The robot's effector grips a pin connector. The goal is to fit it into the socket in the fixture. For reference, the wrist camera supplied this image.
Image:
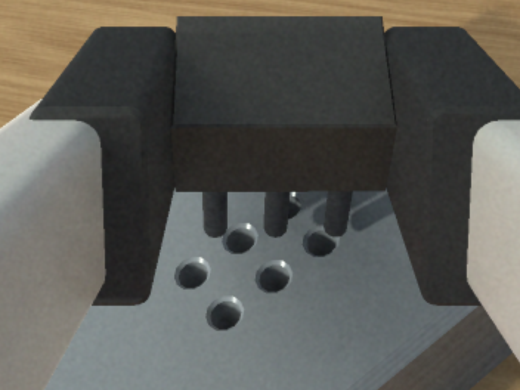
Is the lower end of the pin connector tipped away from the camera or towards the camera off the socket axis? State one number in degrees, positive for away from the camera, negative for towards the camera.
6
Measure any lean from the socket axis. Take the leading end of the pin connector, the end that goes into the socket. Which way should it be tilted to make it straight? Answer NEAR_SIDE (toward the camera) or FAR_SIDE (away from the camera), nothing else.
NEAR_SIDE
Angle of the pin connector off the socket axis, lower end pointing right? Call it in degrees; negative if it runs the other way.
-11
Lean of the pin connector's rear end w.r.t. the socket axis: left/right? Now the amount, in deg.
right, 11°
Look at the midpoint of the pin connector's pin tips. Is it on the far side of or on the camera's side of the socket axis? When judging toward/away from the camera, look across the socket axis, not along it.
far side
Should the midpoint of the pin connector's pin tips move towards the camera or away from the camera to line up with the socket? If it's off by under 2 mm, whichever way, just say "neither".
towards
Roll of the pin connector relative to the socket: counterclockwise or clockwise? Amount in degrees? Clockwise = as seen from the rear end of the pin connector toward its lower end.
clockwise, 35°
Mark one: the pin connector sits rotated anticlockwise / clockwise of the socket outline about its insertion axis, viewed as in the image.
clockwise
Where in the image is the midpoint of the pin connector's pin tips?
(274, 201)
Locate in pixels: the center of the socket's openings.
(256, 257)
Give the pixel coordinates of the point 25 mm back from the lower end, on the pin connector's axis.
(281, 84)
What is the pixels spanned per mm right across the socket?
7.4
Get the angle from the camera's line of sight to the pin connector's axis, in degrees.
33°
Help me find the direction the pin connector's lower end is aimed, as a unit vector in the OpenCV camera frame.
[-0.02, 0.68, 0.73]
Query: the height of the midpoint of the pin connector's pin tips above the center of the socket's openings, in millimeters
3.7 mm
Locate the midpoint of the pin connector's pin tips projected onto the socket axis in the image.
(251, 242)
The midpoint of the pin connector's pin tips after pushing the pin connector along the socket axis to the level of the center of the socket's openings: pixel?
(279, 217)
